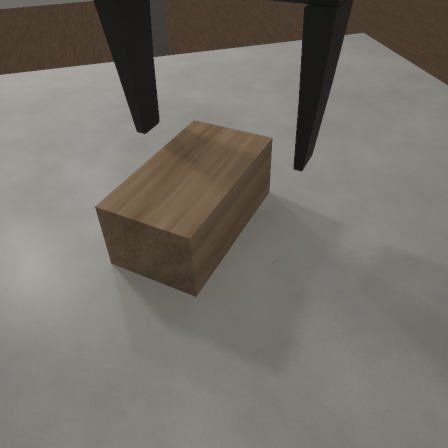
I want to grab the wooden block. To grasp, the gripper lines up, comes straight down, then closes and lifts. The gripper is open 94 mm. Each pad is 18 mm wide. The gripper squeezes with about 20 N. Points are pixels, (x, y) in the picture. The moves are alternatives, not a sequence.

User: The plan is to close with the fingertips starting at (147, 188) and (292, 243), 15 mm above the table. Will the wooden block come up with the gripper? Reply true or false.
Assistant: true

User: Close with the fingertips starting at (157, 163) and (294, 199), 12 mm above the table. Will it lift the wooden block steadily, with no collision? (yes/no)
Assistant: yes

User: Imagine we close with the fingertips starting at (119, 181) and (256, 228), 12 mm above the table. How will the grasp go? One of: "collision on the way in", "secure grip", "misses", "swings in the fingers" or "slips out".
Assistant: secure grip

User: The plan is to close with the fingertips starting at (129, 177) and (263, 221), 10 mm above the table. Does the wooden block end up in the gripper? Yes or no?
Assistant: Yes

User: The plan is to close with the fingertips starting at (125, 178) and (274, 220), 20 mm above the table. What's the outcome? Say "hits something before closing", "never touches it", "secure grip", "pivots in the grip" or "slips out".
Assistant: secure grip

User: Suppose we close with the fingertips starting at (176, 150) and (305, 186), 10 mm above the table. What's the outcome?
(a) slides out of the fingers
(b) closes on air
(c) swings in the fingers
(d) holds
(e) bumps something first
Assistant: d
